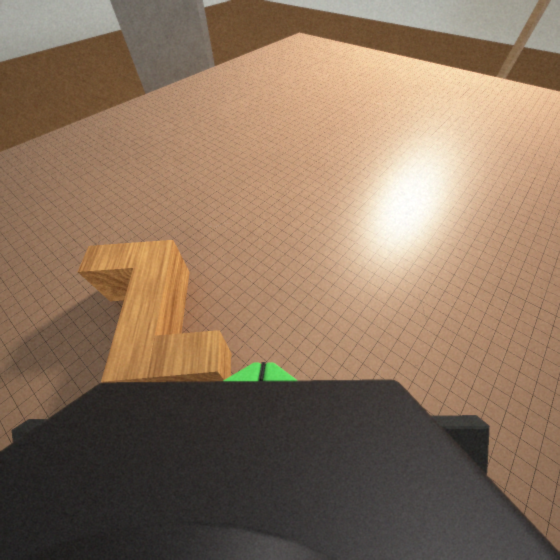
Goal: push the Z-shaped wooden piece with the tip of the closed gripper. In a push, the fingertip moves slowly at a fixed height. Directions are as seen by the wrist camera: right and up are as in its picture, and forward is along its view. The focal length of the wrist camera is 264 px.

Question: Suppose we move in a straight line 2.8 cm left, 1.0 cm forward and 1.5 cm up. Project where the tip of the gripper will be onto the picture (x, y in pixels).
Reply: [211, 335]

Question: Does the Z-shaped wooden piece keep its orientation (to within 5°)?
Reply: Yes.

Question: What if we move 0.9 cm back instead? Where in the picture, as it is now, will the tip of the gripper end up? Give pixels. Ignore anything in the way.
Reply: [263, 374]

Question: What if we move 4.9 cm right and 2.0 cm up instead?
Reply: [361, 328]
